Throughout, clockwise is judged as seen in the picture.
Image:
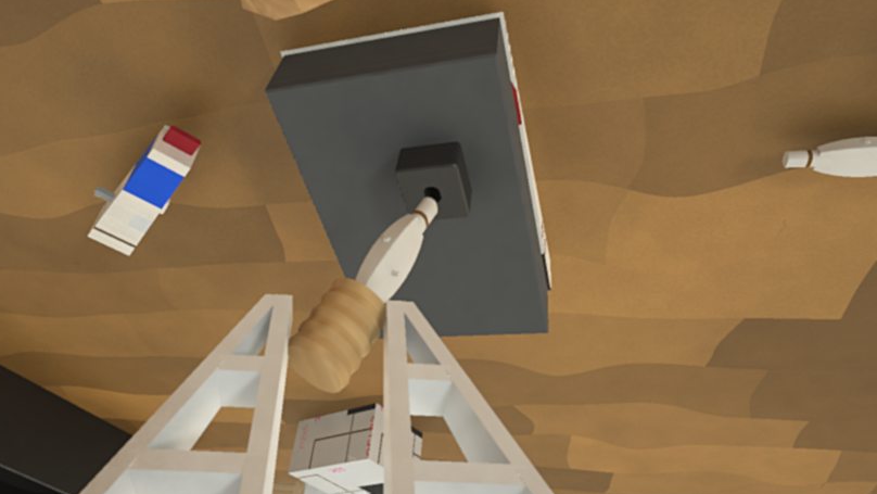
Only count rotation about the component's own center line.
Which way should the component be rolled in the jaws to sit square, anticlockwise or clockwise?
Clockwise
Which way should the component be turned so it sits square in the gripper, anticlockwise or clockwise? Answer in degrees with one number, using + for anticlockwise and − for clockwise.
-20
